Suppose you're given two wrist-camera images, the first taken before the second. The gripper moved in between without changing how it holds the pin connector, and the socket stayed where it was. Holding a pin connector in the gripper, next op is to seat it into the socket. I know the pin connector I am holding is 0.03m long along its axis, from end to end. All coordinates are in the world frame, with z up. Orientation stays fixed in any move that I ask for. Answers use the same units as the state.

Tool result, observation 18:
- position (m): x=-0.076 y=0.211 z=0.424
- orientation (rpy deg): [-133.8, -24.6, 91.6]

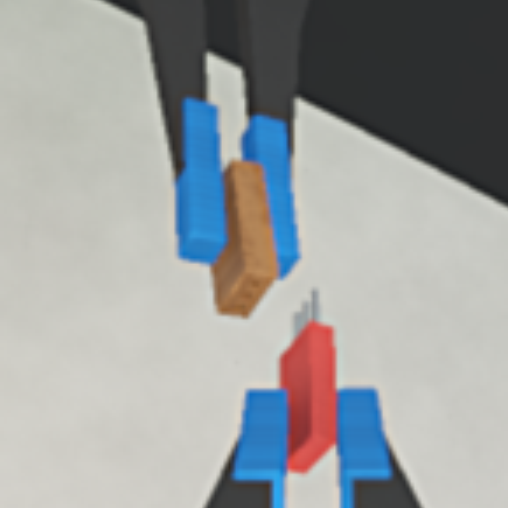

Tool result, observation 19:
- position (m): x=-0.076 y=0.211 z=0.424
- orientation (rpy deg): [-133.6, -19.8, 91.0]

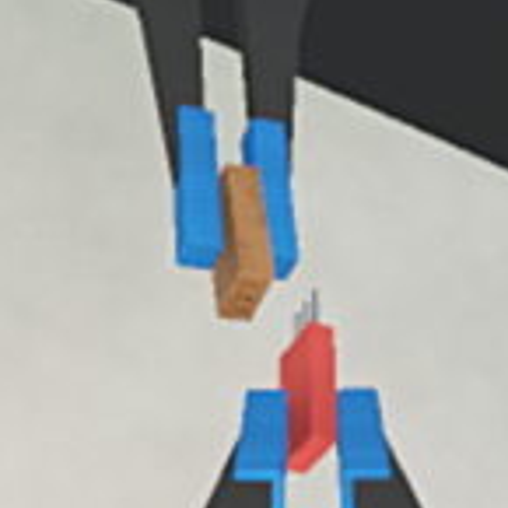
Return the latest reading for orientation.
[-133.6, -19.8, 91.0]
